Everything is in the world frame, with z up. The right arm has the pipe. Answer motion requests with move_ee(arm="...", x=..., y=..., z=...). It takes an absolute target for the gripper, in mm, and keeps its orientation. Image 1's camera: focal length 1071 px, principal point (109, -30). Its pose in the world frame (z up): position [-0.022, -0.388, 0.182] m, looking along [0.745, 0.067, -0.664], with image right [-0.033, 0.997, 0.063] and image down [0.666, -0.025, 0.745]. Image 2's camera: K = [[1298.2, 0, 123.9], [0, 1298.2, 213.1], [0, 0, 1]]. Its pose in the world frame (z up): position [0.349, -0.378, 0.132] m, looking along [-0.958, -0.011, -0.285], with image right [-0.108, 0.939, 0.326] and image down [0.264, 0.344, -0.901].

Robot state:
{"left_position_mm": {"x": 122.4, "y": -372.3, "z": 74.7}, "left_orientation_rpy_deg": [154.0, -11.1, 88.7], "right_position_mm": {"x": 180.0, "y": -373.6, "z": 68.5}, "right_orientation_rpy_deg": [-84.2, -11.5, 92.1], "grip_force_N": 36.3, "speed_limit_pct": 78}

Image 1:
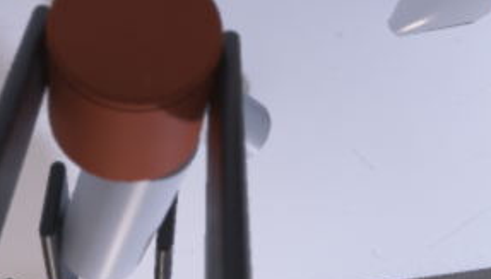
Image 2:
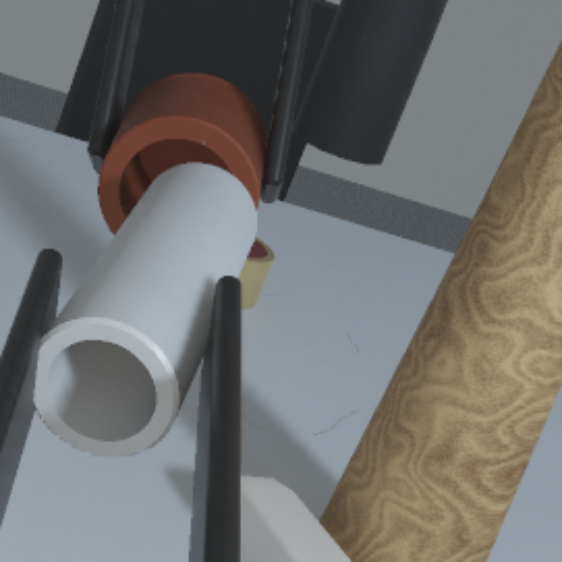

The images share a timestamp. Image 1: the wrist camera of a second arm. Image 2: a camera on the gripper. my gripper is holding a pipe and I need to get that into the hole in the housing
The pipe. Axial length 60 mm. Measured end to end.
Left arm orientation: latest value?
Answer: [154.0, -11.1, 88.7]
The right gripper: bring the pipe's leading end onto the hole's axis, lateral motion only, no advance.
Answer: move_ee(arm="right", x=180.0, y=-378.1, z=68.2)
